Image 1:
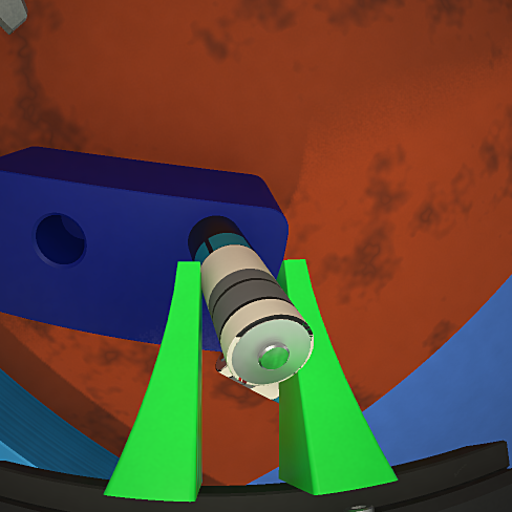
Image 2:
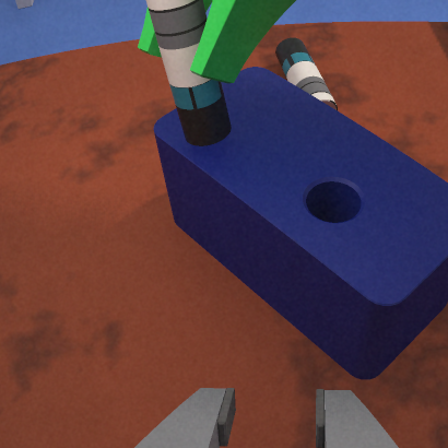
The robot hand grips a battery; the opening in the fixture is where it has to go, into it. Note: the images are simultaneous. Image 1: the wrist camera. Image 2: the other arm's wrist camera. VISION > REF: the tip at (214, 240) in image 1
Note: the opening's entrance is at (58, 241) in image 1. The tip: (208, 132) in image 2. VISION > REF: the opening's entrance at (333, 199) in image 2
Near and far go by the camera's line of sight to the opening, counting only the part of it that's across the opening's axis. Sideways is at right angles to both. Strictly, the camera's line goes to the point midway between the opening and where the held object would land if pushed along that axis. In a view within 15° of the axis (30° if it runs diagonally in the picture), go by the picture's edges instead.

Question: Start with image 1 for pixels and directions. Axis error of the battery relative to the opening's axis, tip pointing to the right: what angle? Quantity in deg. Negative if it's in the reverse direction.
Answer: -9
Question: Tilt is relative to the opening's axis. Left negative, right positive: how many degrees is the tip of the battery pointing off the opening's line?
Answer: -9°
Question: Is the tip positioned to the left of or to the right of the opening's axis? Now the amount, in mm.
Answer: Right, 37.8 mm
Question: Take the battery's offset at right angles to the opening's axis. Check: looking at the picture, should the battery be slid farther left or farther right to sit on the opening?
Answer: Farther left
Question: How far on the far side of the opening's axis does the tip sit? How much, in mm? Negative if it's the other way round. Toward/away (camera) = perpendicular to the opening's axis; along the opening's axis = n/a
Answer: -23.5
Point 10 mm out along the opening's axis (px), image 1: (45, 254)
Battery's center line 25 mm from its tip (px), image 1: (236, 283)
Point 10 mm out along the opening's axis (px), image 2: (336, 174)
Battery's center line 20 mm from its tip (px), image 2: (193, 76)
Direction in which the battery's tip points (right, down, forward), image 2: [0.09, 0.58, 0.81]
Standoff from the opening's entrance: 2.4 mm
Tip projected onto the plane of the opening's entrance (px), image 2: (209, 138)
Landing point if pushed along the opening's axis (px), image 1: (214, 237)
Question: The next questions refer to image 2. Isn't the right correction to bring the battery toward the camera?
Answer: Yes
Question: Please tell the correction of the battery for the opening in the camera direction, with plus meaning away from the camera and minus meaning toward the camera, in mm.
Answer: -26.6 mm
